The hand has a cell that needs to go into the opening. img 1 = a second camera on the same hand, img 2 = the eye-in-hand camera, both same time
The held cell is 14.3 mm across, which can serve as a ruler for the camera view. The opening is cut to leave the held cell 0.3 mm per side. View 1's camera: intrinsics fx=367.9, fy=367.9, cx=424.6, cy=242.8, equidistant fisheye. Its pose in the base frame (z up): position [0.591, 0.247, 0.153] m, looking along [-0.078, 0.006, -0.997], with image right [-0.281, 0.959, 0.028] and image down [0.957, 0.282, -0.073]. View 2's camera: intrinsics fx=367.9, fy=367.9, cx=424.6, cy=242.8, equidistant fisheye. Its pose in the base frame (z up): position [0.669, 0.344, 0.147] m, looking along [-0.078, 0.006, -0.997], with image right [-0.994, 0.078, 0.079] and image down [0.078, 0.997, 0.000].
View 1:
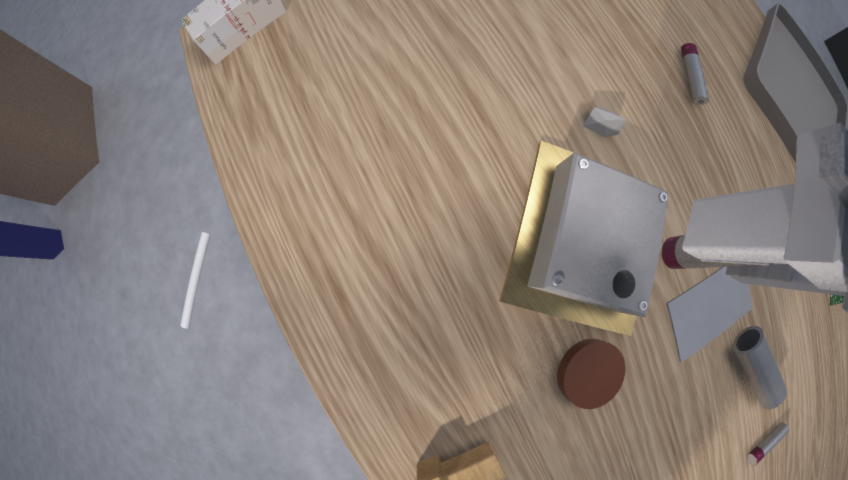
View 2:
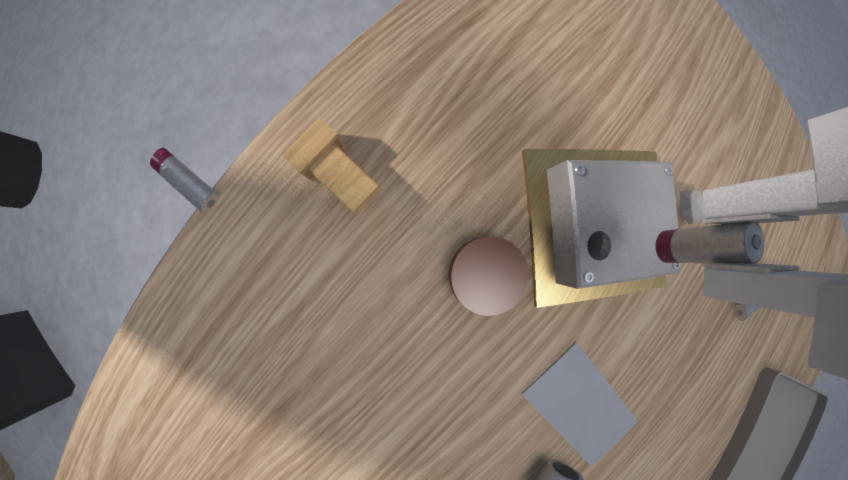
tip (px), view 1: (673, 253)
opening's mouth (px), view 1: (624, 284)
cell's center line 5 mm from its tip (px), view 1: (679, 252)
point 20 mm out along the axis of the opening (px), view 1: (645, 285)
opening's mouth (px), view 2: (599, 245)
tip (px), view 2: (666, 246)
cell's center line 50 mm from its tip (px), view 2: (755, 242)
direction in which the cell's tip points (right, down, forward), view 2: [-0.08, 0.04, 1.00]
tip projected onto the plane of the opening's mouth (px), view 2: (623, 246)
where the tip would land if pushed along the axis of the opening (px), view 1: (632, 256)

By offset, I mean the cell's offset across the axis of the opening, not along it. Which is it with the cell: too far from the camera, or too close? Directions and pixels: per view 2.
Too far from the camera, 15.4 mm.

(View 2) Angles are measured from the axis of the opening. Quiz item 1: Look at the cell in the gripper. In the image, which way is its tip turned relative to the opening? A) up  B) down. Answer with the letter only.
B

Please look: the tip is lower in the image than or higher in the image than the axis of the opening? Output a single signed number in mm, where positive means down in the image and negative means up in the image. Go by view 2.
0.0
